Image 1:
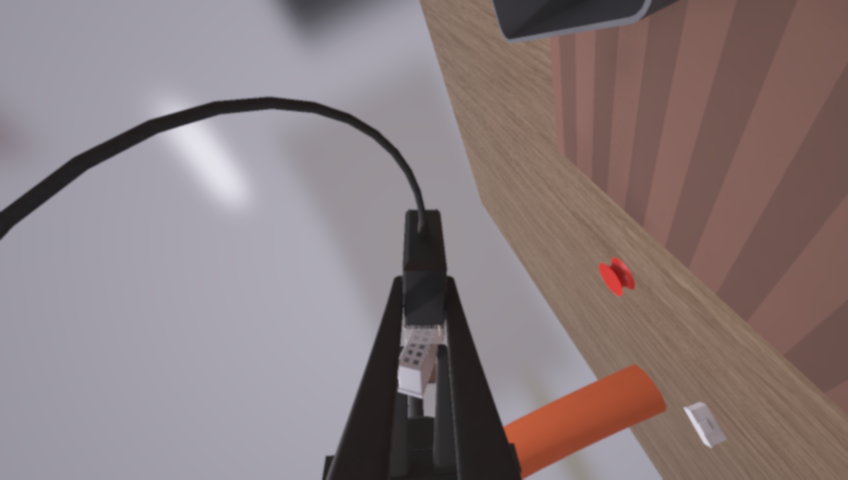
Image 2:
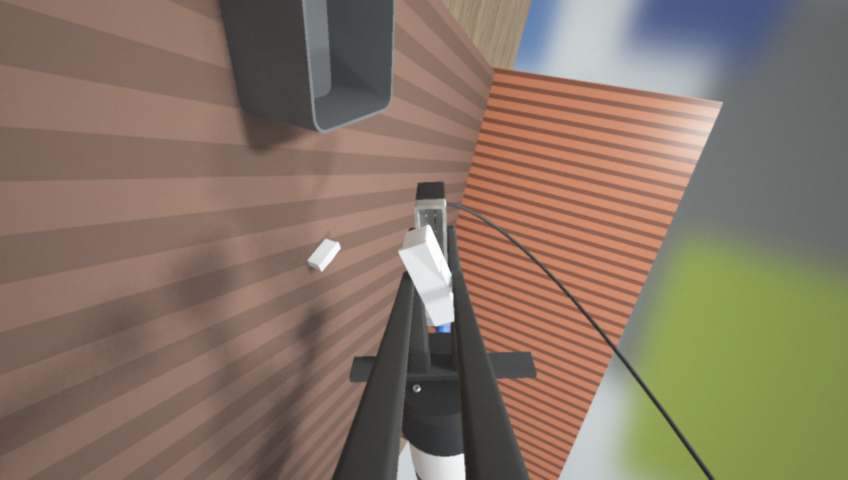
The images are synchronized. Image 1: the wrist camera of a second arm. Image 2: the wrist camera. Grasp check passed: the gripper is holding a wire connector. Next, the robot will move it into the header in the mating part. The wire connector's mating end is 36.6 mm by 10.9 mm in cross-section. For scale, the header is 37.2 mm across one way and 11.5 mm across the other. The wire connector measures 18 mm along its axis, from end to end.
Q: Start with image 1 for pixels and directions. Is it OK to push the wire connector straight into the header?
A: Not yet. Tilt the wire connector's rear end 2.0 deg to the left, pivoting on its leading end. Roll it 19.0 deg clockwise, as seen from its rear end. Shift the wire connector 0.7 mm to the right. Then slide it straight in.
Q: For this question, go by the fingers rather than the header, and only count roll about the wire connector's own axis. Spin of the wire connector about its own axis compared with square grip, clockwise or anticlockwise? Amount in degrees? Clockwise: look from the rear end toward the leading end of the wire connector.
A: 21.8 deg anticlockwise
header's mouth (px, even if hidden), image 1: (423, 306)
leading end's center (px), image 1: (422, 335)
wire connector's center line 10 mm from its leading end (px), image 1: (422, 349)
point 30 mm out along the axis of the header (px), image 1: (423, 352)
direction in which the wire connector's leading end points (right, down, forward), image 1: [-0.03, -0.84, -0.55]
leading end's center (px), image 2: (432, 263)
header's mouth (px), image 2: (431, 244)
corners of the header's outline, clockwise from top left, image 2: (417, 209), (442, 208), (444, 276), (422, 277)
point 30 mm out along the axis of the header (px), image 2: (431, 279)
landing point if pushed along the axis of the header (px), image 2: (433, 244)
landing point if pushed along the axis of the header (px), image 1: (422, 306)
